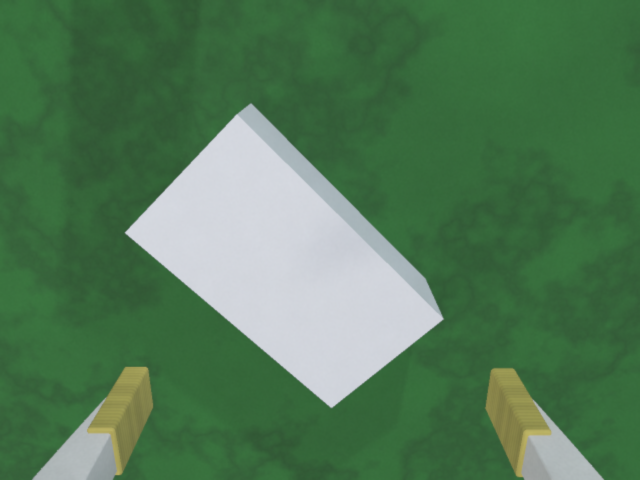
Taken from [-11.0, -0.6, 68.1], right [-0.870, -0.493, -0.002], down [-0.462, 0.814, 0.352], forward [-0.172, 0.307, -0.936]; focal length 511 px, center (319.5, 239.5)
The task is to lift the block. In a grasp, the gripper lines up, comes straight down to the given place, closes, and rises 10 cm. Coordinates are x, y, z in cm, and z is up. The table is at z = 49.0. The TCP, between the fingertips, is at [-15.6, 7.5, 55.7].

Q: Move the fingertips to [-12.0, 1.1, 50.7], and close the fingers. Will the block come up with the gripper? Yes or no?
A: No
